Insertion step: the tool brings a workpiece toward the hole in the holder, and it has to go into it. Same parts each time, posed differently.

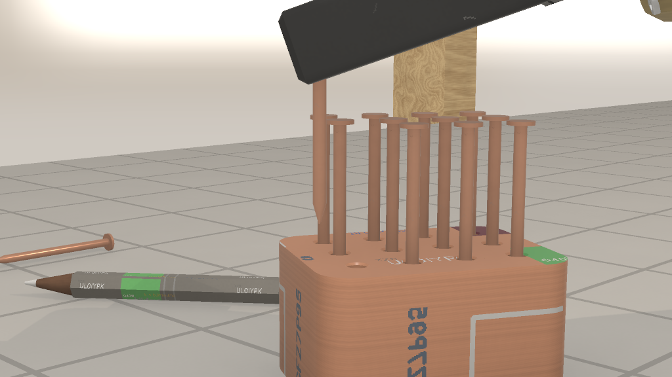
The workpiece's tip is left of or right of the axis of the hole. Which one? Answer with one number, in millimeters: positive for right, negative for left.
-8.8
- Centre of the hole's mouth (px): (357, 265)
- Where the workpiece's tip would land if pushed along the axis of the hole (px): (319, 264)

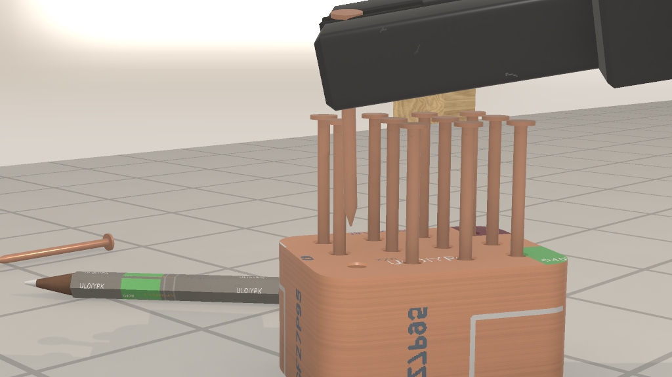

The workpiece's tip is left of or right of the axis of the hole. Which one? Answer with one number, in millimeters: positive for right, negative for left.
-1.5
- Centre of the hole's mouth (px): (357, 265)
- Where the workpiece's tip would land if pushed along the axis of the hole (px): (350, 264)

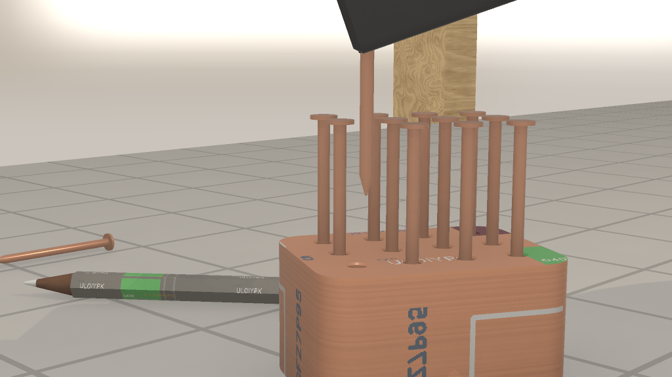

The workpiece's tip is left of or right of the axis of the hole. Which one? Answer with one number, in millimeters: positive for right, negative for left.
1.9
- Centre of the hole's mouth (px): (357, 265)
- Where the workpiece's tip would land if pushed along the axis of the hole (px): (365, 266)

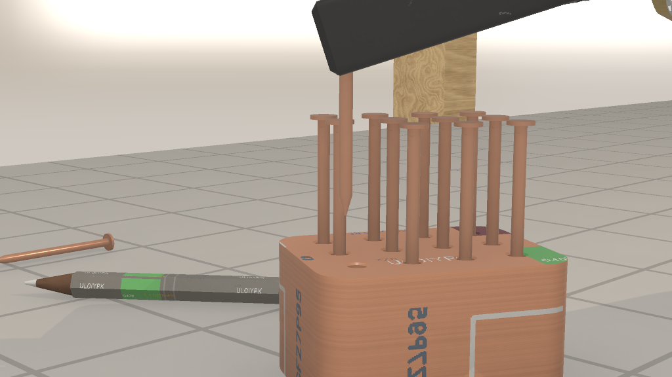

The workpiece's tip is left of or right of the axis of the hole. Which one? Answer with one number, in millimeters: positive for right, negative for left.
-2.8
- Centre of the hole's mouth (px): (357, 265)
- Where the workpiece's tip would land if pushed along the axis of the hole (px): (345, 265)

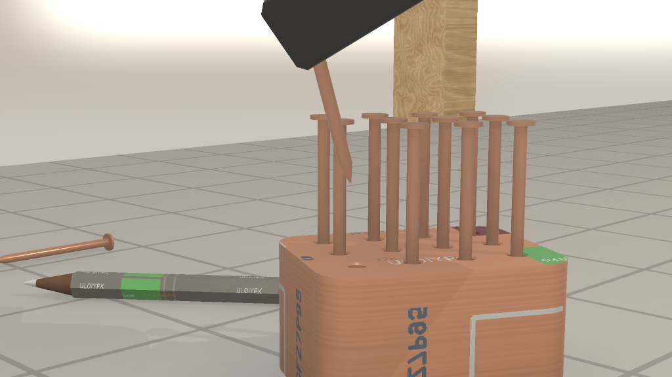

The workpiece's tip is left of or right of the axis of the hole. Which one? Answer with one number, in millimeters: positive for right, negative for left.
-1.7
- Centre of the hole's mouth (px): (357, 265)
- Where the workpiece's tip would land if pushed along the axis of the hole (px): (349, 264)

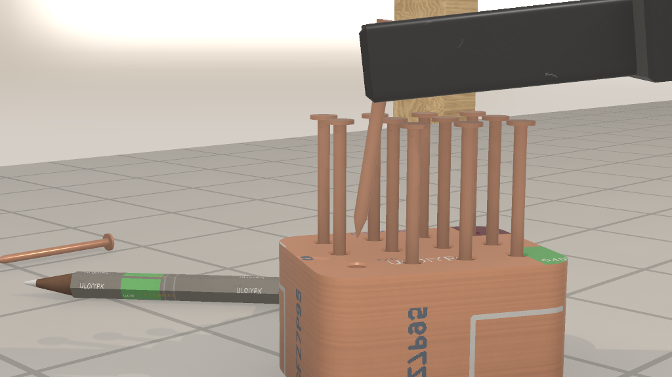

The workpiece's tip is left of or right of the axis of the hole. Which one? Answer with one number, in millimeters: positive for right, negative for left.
0.0
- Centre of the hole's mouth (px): (357, 265)
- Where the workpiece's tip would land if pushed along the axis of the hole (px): (357, 266)

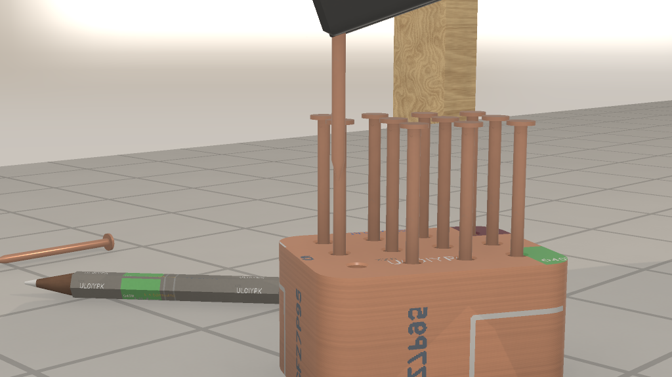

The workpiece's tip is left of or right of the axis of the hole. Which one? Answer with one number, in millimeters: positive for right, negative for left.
-4.5
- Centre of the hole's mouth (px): (357, 265)
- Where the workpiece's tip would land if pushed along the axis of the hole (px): (337, 266)

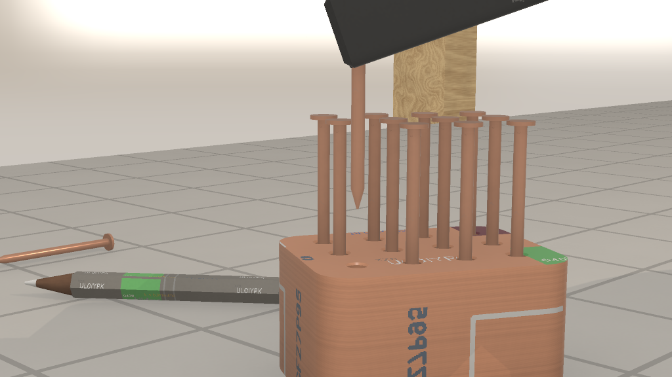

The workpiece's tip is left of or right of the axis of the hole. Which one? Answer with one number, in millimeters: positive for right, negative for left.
0.0
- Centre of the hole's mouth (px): (357, 265)
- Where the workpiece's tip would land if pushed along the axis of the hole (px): (357, 265)
